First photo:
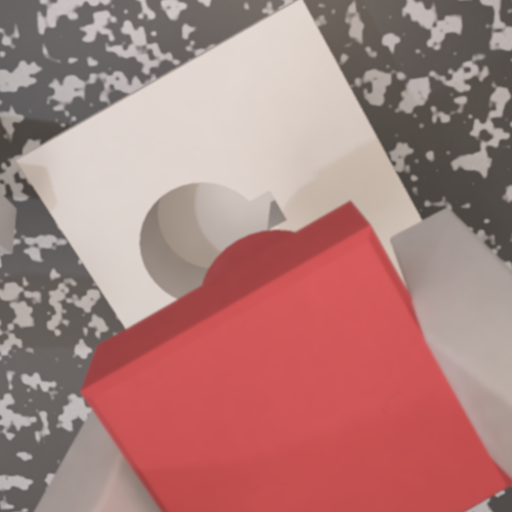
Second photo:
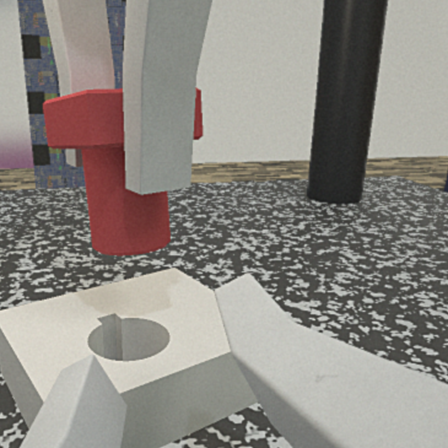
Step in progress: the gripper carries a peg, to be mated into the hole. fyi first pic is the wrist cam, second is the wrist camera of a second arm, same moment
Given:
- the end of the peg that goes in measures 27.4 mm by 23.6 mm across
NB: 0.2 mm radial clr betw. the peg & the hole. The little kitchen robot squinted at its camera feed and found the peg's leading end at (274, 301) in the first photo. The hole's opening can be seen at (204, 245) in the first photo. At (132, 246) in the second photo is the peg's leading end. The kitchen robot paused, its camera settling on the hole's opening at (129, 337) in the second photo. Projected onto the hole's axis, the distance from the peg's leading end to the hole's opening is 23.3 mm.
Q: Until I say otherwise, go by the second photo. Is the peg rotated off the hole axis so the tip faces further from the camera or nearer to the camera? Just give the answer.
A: nearer
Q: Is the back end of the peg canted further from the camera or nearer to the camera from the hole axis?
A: further
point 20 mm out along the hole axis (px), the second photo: (126, 274)
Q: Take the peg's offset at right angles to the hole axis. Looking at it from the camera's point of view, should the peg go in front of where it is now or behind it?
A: front
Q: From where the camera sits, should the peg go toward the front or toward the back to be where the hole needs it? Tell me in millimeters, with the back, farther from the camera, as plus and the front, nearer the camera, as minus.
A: -14 mm
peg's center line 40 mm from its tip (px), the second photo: (119, 108)
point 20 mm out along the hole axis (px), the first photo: (189, 285)
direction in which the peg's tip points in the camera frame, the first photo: [-0.11, -0.17, 0.98]
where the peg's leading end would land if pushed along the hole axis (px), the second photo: (134, 314)
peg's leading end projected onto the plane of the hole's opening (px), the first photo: (278, 251)
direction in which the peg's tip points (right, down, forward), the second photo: [0.07, 0.97, 0.24]
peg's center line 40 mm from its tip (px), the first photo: (303, 425)
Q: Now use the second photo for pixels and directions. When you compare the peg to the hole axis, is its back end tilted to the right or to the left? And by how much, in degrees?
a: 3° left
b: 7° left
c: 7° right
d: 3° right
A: a
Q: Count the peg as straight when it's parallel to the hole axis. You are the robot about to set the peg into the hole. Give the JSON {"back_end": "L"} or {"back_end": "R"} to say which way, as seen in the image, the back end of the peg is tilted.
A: {"back_end": "L"}
